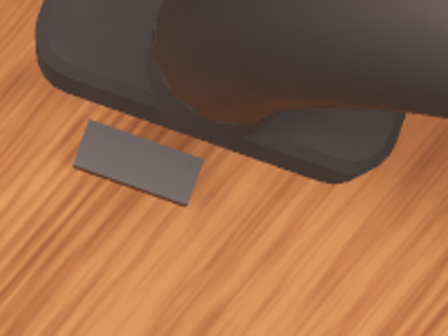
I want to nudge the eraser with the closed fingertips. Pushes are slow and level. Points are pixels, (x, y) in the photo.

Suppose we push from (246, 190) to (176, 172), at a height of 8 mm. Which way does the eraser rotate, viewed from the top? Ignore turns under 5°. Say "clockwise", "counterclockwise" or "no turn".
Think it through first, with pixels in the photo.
In the photo, it goes mostly left.
The center of mass is at (137, 163).
The push's line passes through the center of mass.
Pushing left, through the center of mass, slides it with almost no turn.
Answer: no turn
